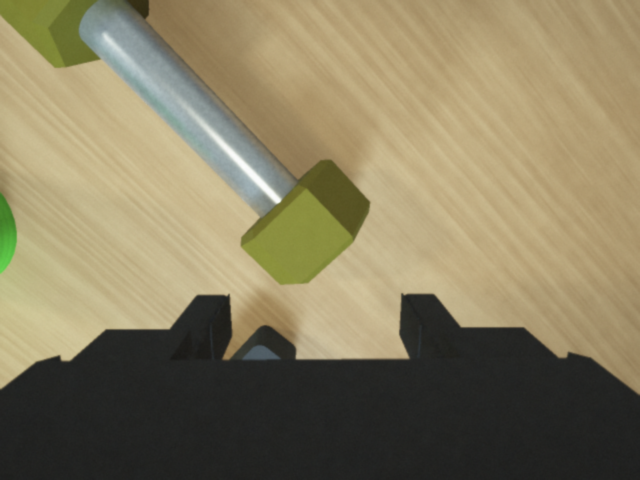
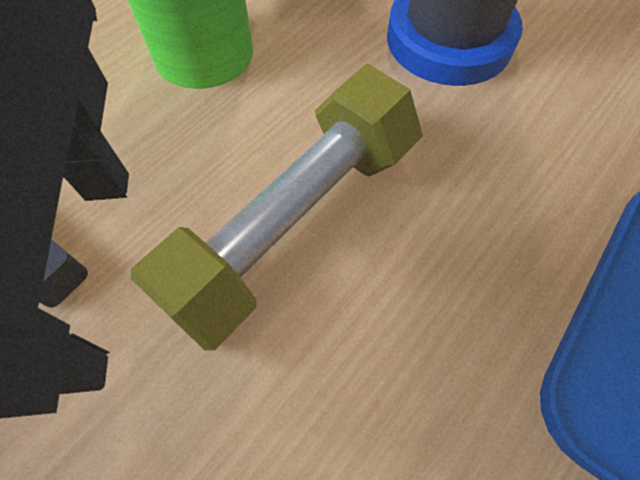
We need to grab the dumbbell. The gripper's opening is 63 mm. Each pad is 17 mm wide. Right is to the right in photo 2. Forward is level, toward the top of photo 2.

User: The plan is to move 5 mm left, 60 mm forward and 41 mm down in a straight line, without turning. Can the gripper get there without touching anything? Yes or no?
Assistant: No
